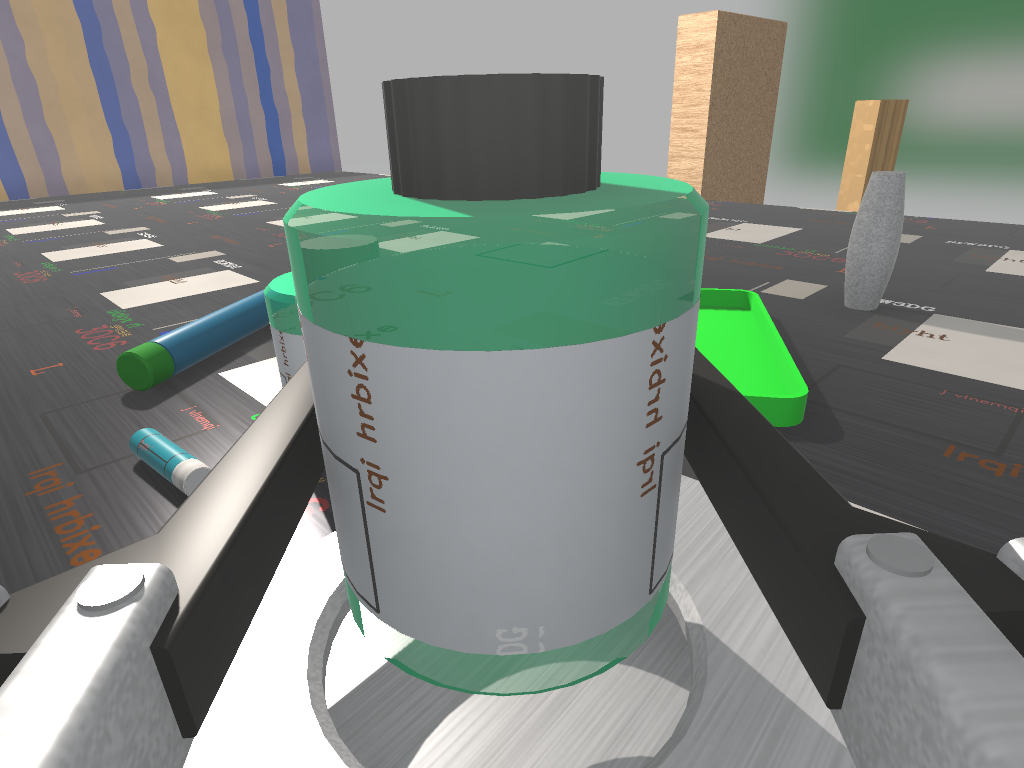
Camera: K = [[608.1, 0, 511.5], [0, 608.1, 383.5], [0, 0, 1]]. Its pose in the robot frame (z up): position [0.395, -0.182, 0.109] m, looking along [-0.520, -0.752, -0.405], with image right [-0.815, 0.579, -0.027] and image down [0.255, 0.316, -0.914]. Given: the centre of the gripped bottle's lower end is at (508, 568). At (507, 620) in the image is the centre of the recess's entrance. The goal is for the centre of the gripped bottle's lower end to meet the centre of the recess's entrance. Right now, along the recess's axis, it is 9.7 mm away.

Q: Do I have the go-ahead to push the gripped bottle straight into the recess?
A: Yes. It's lined up and straight, so push it straight in.
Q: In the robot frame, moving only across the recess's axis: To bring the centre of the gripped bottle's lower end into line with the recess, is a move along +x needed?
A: yes
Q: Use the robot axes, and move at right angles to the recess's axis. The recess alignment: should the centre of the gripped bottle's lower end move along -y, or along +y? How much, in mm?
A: 1.0 mm +y
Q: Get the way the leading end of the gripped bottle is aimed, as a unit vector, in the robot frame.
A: [0.00, 0.00, -1.00]
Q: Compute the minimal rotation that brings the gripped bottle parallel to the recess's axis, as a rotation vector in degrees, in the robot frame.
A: [0, 0, 0]
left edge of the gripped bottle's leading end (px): (365, 574)
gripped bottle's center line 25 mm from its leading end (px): (504, 436)
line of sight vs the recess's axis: 45°
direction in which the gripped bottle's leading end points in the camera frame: [0.02, 0.91, 0.41]
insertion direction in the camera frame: [0.03, 0.91, 0.41]
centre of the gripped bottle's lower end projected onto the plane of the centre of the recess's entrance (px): (510, 613)
